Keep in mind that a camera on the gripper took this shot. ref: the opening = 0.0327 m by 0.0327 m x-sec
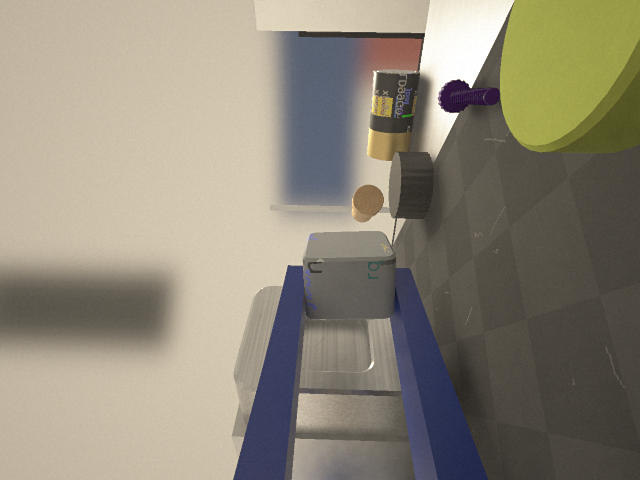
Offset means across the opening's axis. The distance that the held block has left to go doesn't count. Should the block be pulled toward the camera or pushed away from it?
pushed
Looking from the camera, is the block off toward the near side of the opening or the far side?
Near side
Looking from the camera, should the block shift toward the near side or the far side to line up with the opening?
Far side
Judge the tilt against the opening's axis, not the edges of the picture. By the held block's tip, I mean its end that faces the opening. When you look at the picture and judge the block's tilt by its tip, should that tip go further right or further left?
The tip should go further left.
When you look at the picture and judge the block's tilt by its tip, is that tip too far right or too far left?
The tip is too far right.
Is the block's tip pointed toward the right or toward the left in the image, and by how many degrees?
Toward the right, 4°
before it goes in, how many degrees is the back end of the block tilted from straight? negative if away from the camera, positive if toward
-17°
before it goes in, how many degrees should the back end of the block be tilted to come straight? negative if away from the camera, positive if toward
+17°
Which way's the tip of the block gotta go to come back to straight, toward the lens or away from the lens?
Away
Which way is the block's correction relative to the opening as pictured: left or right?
Left
